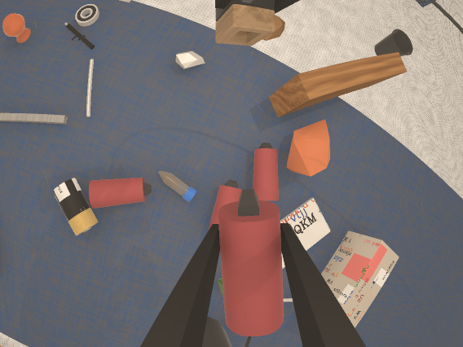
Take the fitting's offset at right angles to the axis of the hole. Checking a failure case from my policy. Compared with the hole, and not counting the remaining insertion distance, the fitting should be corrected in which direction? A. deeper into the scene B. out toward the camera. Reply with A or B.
B
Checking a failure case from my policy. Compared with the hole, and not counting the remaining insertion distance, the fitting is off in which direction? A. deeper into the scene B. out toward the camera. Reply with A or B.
A
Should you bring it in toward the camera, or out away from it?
In toward the camera
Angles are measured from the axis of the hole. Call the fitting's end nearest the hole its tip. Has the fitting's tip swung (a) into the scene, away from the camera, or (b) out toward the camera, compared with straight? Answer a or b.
b
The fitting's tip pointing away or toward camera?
toward
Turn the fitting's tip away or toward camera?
away
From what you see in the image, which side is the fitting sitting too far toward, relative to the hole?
The right
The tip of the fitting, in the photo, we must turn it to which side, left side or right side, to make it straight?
right
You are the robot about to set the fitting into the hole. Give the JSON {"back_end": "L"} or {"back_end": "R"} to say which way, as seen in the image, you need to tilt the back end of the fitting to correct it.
{"back_end": "L"}
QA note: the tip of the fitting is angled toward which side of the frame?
Left
